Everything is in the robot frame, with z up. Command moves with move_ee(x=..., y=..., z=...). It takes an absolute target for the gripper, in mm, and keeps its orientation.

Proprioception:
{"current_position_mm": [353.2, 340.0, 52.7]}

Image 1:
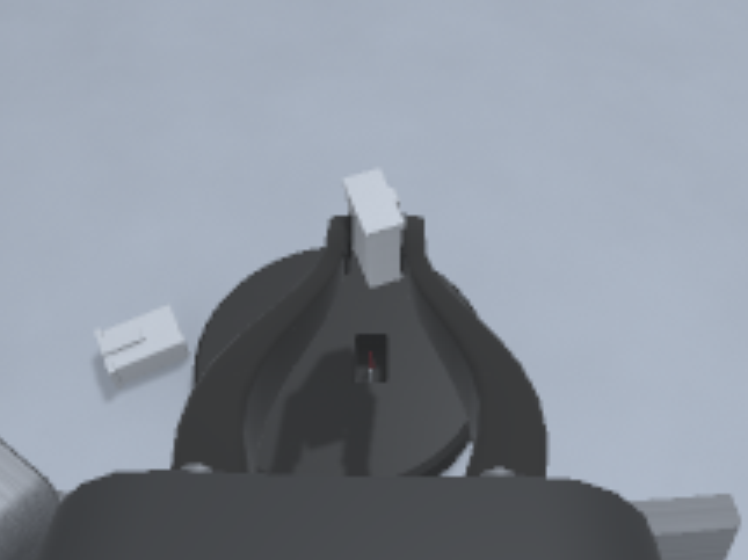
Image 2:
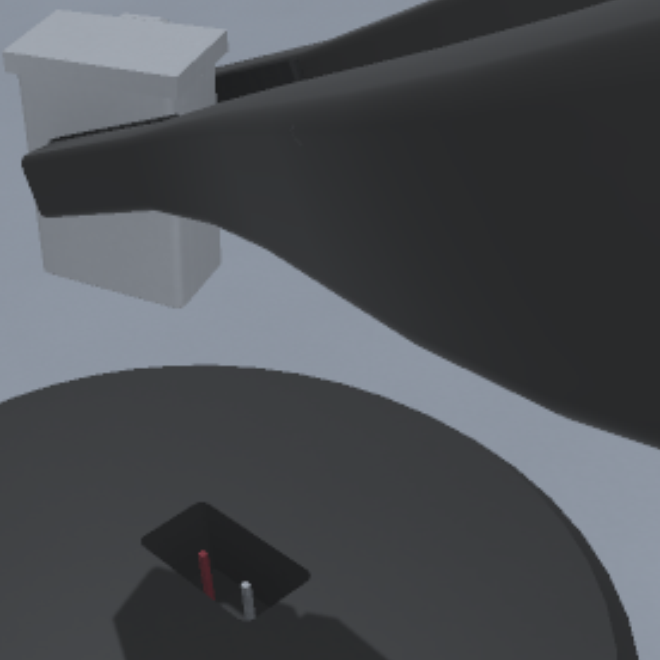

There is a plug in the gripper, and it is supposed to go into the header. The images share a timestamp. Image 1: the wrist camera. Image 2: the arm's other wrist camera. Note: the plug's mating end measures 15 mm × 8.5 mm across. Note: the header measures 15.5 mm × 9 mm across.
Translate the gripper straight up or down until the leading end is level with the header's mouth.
move_ee(x=353.2, y=340.0, z=23.7)
